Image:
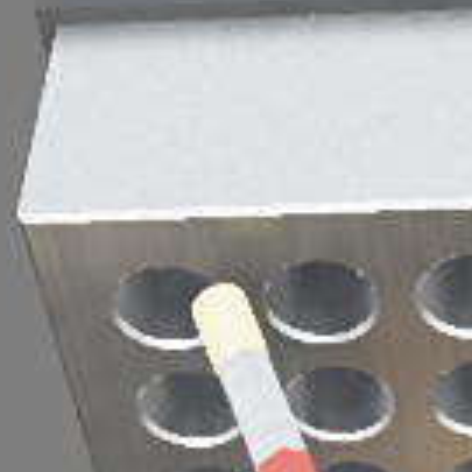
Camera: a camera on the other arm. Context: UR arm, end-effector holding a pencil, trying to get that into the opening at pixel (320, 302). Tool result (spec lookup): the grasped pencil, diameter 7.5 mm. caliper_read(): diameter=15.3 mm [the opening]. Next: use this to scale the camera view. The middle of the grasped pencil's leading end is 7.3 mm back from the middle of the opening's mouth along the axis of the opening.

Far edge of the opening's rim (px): [316, 339]
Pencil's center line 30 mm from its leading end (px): [281, 459]
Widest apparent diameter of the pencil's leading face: 40 px
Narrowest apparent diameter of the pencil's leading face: 27 px
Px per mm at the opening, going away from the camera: 4.9
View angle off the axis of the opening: 46°
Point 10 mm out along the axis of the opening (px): [316, 354]
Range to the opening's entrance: 33.2 cm
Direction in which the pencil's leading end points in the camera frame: [-0.37, -0.71, 0.60]
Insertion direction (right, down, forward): [-0.01, -0.74, 0.67]
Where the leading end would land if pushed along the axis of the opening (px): [221, 262]
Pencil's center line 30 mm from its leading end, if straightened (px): [195, 467]

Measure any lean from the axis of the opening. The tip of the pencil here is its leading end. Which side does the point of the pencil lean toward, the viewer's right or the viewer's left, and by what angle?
The viewer's left, 21°

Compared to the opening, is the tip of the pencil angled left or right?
Left.

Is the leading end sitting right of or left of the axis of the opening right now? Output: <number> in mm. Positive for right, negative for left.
-14.4

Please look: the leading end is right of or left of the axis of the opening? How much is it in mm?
Left, 14.4 mm

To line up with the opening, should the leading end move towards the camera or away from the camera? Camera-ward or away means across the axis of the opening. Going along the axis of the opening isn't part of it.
Away

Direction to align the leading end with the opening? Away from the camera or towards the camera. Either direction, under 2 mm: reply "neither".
Away
